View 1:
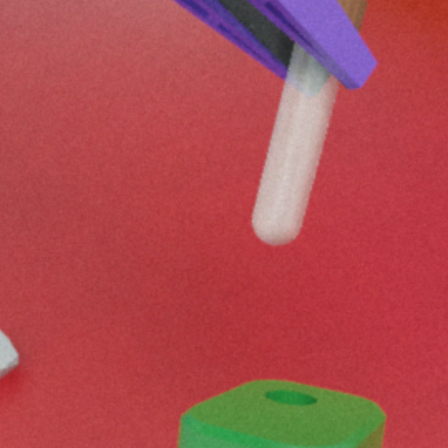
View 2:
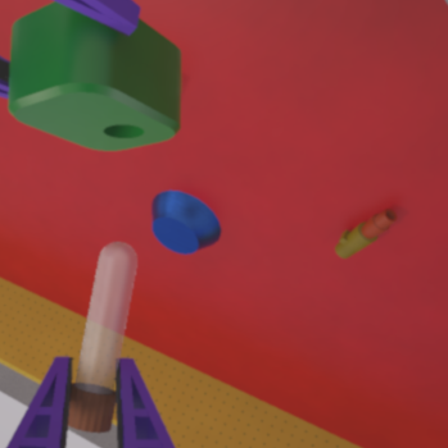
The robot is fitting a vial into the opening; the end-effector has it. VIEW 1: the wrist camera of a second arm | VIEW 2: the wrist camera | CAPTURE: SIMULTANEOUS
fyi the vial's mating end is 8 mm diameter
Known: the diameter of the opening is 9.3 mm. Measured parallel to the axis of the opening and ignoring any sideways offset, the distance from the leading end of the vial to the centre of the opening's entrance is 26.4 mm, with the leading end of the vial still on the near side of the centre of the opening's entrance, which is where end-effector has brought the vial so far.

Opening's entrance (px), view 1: (290, 397)
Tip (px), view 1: (271, 243)
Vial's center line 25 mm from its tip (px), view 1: (311, 87)
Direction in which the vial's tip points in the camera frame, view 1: [-0.25, 0.93, 0.28]
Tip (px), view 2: (121, 242)
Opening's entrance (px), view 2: (123, 131)
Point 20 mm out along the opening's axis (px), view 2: (121, 218)
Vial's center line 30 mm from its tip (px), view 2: (94, 383)
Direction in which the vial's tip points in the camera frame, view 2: [0.19, -0.98, 0.02]
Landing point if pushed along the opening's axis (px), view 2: (124, 120)
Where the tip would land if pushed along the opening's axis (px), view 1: (253, 398)
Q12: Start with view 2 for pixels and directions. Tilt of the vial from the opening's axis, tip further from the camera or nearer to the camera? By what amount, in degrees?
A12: Nearer, 4°
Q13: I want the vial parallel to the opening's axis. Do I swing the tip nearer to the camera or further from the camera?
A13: Further
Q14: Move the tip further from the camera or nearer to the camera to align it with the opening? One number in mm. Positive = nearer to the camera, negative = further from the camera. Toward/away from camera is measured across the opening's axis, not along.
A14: -7
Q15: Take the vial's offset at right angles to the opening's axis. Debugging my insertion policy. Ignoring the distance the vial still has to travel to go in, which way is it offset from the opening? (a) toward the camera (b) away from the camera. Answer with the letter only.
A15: a
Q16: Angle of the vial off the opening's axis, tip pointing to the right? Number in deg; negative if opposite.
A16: 9
